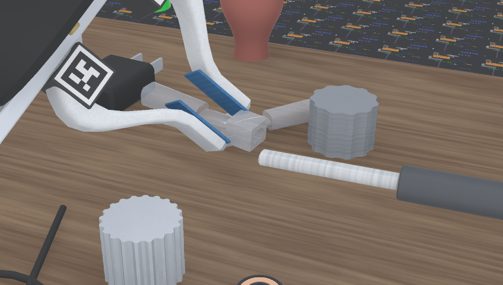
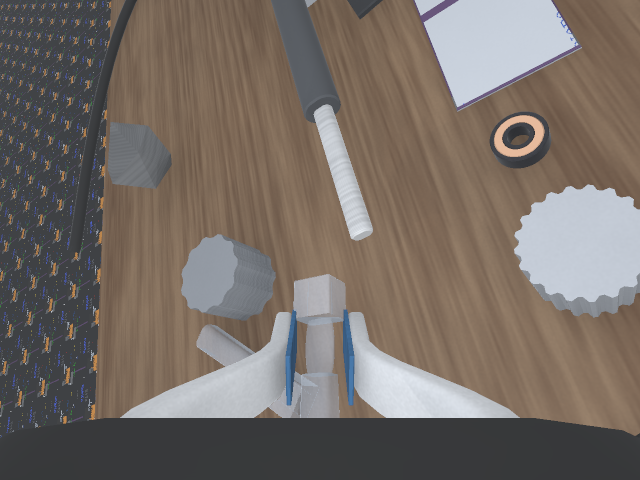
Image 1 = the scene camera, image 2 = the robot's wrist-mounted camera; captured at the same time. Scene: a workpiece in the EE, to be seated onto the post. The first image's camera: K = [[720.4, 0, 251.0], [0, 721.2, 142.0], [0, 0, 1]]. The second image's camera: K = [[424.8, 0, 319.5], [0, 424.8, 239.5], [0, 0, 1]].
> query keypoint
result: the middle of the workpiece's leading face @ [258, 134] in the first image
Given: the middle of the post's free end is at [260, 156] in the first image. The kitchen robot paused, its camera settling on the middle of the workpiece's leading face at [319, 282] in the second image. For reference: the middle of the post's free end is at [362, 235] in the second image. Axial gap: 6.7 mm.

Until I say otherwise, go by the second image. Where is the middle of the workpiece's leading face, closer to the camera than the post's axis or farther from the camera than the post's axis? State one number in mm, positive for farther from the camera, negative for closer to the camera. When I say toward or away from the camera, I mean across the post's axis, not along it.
8.7
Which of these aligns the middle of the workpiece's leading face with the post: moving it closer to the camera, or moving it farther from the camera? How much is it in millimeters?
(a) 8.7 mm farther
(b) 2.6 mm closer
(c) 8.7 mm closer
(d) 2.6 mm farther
c
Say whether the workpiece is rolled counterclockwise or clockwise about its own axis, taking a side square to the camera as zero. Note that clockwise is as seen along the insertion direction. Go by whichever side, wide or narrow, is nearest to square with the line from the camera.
Counterclockwise
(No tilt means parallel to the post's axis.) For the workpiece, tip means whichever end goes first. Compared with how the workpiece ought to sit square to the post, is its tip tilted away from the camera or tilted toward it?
Toward it
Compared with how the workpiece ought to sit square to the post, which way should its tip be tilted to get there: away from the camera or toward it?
Away from the camera
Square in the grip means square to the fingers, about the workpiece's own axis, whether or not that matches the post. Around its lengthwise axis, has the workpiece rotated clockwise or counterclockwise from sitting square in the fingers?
Counterclockwise
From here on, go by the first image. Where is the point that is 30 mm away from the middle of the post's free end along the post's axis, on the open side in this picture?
[184, 142]
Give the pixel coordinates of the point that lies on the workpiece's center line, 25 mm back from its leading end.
[205, 114]
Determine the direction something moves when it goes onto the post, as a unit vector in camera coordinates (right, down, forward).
[0.95, 0.17, -0.28]
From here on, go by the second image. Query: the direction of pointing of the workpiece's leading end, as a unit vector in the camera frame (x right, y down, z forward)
[0.00, -0.91, 0.42]
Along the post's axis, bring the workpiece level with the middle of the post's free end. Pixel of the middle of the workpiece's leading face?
[315, 262]
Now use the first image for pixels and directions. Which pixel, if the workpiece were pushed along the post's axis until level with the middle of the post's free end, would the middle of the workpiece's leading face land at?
[275, 137]
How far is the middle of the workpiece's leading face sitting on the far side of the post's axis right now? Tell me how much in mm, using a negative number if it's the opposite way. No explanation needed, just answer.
16.1
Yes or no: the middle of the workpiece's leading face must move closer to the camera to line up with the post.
Yes
